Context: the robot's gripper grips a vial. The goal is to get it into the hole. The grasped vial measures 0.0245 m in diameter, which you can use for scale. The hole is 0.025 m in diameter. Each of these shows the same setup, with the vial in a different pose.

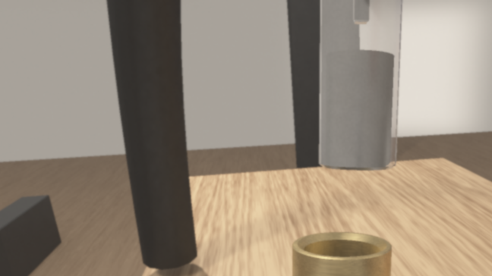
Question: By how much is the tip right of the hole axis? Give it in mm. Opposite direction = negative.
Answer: 4.4
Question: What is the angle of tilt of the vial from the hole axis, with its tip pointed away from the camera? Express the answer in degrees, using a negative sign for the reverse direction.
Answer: 0

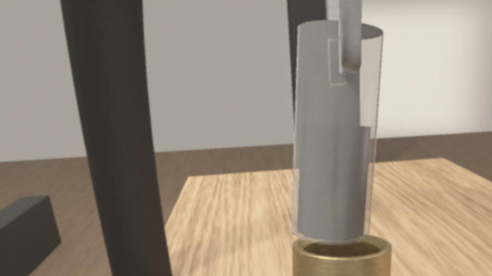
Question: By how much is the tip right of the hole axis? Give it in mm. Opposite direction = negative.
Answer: -3.8
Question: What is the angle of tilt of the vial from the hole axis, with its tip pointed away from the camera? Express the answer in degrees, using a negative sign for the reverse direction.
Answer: 0

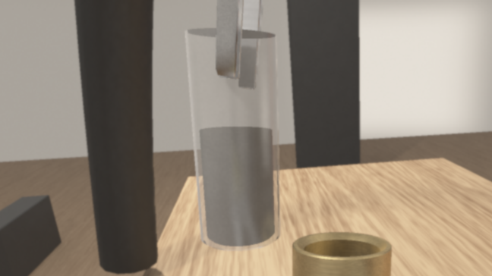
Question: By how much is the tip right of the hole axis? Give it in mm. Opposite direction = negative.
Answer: -32.0
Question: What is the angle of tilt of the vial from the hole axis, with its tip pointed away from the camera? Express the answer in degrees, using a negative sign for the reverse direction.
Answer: 6

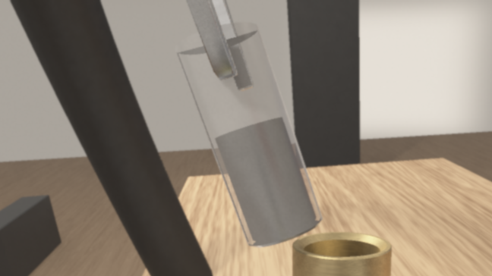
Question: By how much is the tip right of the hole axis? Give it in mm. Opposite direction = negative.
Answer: -17.7

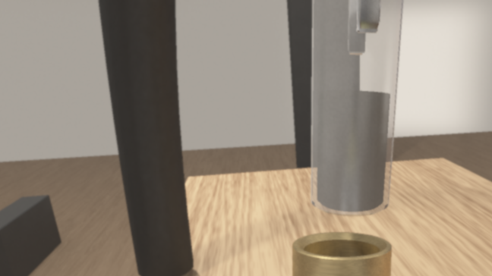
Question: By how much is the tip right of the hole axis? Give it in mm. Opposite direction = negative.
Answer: 2.2
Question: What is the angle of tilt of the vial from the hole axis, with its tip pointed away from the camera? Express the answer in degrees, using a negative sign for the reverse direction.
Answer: 8

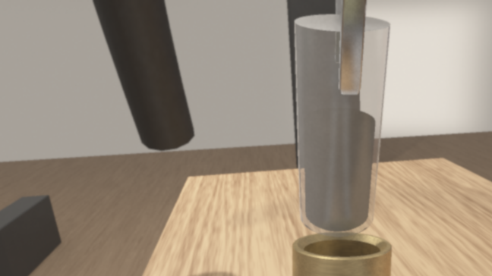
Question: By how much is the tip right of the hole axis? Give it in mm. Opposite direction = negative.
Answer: -1.9
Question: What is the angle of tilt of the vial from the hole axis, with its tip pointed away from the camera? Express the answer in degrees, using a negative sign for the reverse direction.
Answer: 22

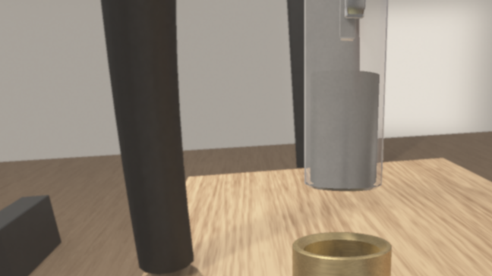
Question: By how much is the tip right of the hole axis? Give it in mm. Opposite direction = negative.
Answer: 0.0
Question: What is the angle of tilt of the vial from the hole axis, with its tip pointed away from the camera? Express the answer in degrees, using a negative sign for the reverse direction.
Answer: 0

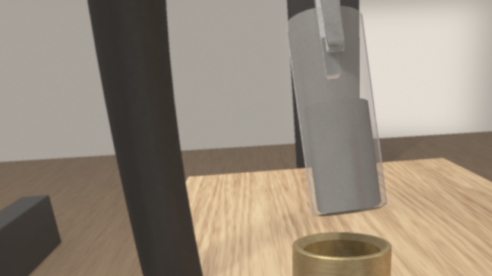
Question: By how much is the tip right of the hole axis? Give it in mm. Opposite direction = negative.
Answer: 2.4
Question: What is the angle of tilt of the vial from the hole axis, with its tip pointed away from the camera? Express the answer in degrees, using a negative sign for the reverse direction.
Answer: -8
